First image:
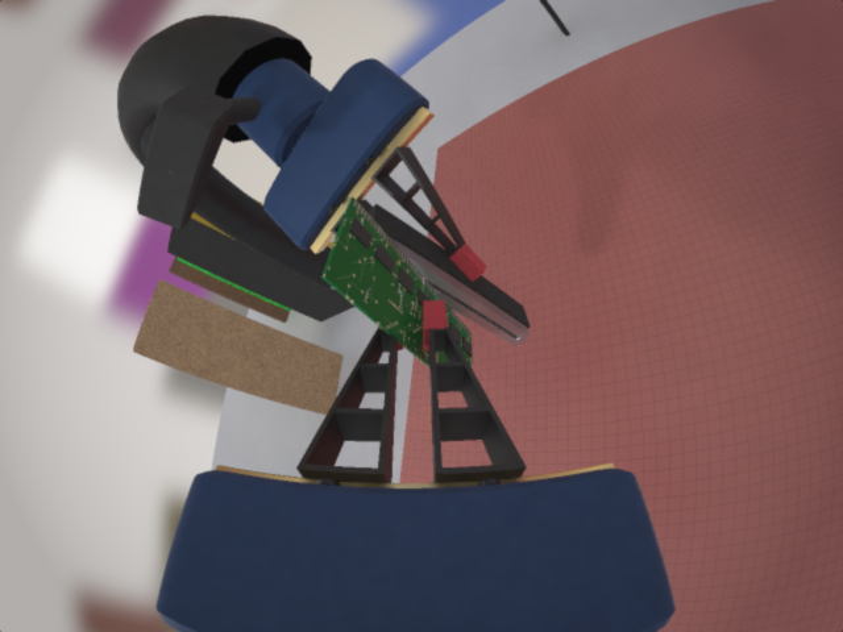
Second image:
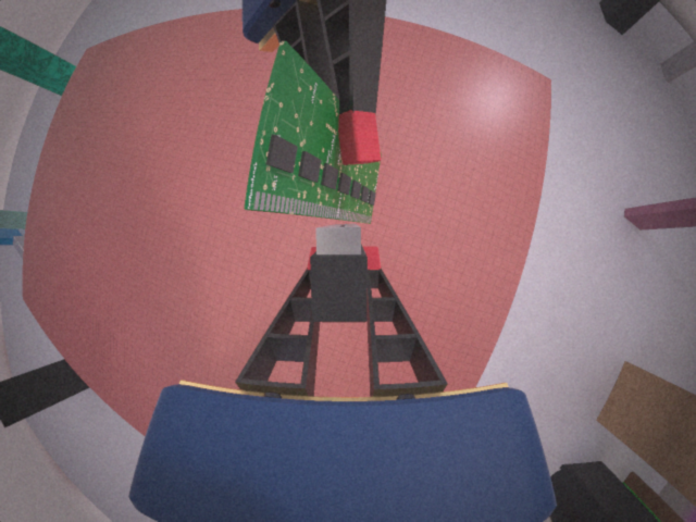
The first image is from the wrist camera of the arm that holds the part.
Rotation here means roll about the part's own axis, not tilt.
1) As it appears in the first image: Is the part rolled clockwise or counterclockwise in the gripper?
Counterclockwise
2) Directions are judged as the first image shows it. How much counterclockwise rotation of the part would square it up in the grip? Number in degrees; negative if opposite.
-31
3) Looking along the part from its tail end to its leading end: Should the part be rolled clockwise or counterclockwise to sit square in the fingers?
Clockwise
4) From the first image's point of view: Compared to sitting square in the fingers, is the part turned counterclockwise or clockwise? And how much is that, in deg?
31° counterclockwise
